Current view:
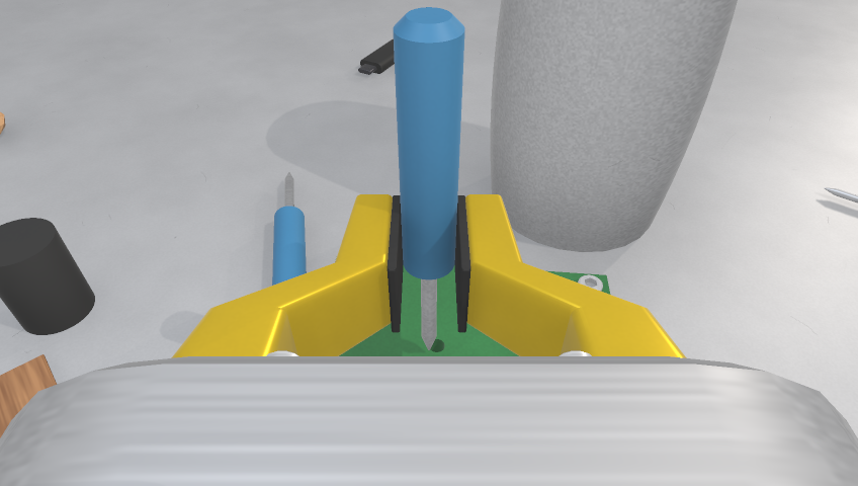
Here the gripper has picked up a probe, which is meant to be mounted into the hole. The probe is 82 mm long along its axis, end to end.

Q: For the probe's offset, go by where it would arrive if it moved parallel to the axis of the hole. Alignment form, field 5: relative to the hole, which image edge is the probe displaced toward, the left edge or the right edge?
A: Left edge
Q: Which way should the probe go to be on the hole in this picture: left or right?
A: right
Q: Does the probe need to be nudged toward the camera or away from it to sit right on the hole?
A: Away from it
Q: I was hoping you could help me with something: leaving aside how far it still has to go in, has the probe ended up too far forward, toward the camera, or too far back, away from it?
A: forward
